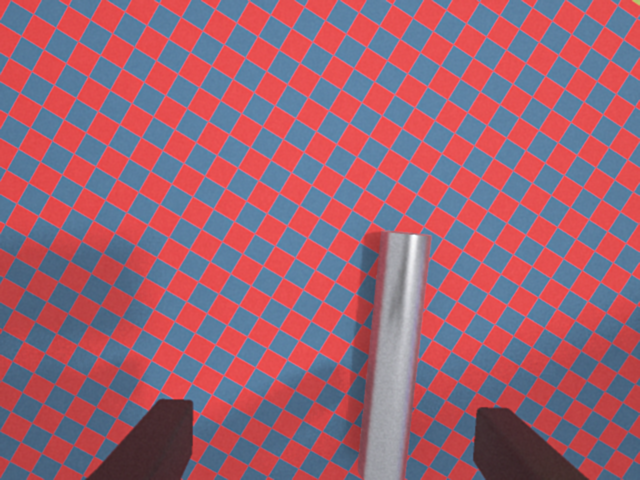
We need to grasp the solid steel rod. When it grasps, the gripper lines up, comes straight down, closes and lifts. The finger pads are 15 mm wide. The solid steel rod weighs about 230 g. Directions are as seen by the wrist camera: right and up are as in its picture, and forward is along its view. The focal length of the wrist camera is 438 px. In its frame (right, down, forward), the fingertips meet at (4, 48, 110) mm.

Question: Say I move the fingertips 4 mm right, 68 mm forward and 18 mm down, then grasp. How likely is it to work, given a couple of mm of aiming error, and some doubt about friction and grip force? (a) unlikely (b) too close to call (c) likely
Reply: c
